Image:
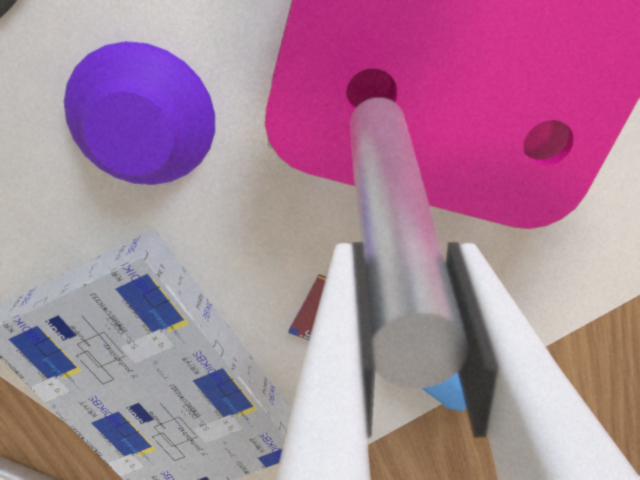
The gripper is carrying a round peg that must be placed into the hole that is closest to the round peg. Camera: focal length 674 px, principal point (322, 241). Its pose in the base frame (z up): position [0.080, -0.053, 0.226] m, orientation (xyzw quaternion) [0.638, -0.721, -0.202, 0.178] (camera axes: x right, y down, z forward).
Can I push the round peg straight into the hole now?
Yes. It's lined up and straight, so slide it straight in.

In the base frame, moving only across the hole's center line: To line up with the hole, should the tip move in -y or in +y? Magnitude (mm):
0.0 mm

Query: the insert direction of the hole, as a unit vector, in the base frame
[0.00, 0.00, -1.00]

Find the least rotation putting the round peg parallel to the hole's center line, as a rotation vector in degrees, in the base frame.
[0, 0, 0]

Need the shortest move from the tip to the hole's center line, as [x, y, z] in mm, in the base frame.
[0.1, 0.0, 0.0]

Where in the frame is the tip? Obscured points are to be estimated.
(377, 124)

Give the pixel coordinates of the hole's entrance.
(371, 93)

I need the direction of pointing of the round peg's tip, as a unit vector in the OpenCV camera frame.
[0.00, -0.52, 0.86]

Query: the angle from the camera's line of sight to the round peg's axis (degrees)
22 degrees

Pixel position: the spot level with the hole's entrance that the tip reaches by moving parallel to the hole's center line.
(372, 94)
